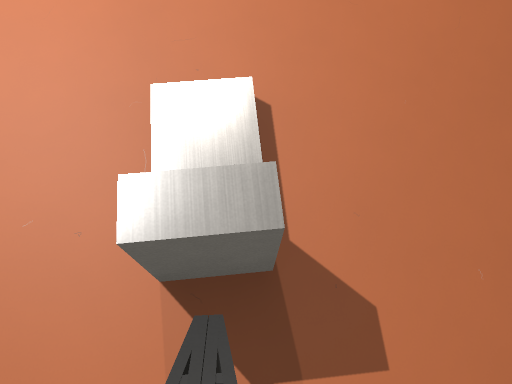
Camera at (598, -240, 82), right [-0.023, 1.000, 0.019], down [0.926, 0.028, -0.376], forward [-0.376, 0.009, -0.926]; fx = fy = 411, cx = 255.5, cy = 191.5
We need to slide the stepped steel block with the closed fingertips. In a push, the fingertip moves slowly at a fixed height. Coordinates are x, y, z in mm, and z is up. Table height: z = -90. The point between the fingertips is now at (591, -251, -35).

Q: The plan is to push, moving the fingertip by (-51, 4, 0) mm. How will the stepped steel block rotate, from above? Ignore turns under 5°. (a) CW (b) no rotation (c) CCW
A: c

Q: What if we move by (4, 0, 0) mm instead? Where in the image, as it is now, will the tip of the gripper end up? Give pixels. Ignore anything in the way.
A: (208, 344)

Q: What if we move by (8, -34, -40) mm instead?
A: (121, 358)

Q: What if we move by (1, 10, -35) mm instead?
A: (246, 340)

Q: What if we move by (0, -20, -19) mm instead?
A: (152, 332)
